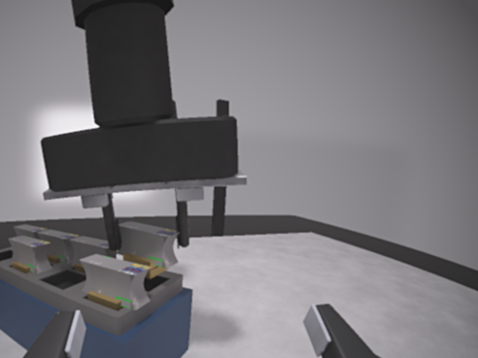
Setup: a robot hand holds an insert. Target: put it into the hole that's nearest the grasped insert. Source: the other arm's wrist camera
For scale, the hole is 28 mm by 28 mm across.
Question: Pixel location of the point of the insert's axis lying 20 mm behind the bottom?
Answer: (146, 244)

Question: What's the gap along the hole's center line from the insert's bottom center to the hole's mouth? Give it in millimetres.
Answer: 6.9 mm

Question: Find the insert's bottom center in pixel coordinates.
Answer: (146, 270)

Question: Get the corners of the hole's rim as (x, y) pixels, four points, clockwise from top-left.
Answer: (116, 282), (138, 271), (168, 278), (148, 291)

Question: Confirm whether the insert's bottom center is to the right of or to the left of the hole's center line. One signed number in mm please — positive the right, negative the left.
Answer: 2.3

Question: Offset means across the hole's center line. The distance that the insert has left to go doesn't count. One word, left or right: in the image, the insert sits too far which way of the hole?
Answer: right

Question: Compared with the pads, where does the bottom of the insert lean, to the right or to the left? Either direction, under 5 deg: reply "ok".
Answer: left

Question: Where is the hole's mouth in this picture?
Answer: (143, 280)

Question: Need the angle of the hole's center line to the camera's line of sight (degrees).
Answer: 68 deg

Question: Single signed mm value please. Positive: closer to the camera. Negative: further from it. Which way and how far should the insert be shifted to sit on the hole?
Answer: 3.6

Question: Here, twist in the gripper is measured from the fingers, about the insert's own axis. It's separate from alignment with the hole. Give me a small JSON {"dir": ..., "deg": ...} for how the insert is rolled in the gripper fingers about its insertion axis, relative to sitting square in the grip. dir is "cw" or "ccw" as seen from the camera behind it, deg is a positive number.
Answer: {"dir": "cw", "deg": 28}

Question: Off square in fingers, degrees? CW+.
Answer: +28°
